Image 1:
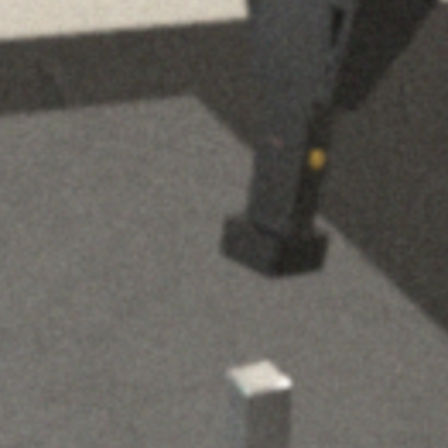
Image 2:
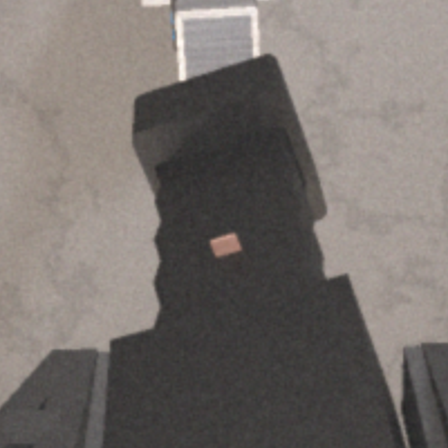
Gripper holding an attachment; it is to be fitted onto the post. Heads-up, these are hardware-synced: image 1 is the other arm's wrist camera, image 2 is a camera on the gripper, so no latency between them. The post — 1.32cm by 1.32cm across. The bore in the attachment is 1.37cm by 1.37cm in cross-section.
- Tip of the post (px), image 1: [257, 375]
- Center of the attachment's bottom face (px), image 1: [271, 262]
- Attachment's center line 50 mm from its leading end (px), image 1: [310, 52]
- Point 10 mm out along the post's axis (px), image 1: [258, 340]
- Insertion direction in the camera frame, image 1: [0.02, 0.85, 0.53]
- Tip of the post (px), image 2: [218, 50]
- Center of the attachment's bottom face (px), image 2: [225, 135]
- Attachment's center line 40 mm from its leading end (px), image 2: [252, 360]
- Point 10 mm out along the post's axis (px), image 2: [220, 66]
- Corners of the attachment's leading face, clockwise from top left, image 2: [130, 96], [274, 49], [318, 173], [181, 214]
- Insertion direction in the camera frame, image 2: [0.05, -0.20, 0.98]
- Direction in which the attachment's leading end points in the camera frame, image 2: [0.02, -0.39, 0.92]
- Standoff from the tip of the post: 31 mm
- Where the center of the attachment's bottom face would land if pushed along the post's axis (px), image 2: [218, 70]
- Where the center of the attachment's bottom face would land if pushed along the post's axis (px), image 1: [269, 372]

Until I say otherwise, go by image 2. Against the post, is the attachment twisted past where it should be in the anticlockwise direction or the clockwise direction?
anticlockwise

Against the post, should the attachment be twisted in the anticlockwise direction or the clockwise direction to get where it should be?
clockwise

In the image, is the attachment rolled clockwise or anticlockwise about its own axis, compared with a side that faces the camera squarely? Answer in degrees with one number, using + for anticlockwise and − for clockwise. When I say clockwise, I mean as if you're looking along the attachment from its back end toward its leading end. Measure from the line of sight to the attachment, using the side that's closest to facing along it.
13

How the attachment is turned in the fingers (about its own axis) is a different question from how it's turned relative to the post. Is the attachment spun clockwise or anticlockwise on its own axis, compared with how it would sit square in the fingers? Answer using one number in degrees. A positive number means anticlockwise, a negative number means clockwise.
15

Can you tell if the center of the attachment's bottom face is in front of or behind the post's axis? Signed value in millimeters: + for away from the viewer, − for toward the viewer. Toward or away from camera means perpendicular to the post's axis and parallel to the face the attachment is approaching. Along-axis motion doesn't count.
3

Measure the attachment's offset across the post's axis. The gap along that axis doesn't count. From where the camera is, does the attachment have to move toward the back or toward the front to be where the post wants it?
front

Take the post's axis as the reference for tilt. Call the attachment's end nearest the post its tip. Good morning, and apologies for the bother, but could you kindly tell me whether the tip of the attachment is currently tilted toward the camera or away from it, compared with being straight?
Toward

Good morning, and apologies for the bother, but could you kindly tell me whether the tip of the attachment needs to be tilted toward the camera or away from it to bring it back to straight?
Away

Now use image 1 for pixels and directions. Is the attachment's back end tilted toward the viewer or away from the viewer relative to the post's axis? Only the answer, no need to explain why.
Away
